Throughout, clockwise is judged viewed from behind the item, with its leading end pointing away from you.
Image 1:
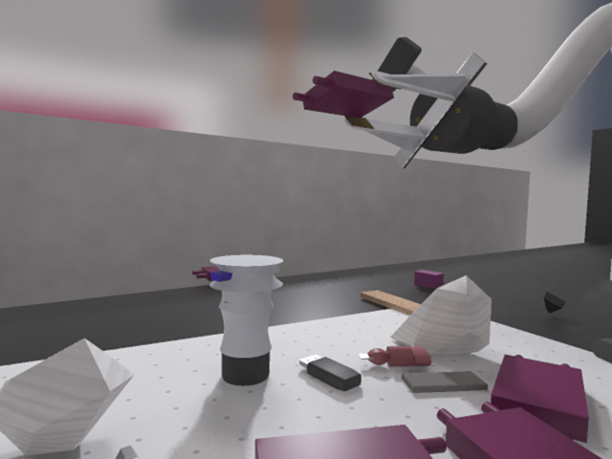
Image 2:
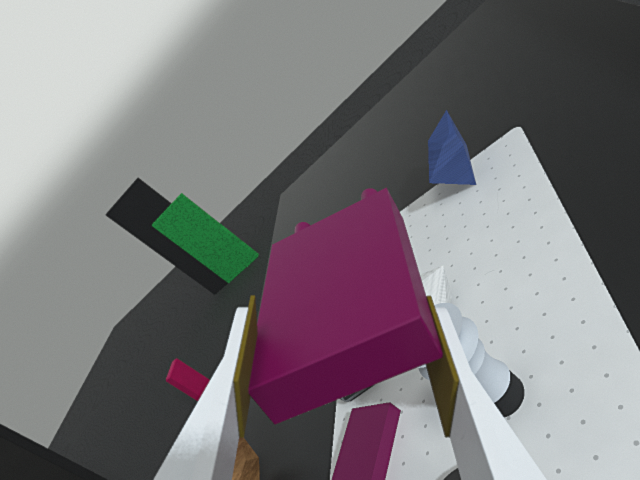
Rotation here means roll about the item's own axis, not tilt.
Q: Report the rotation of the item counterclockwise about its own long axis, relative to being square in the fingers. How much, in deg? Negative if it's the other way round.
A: 29
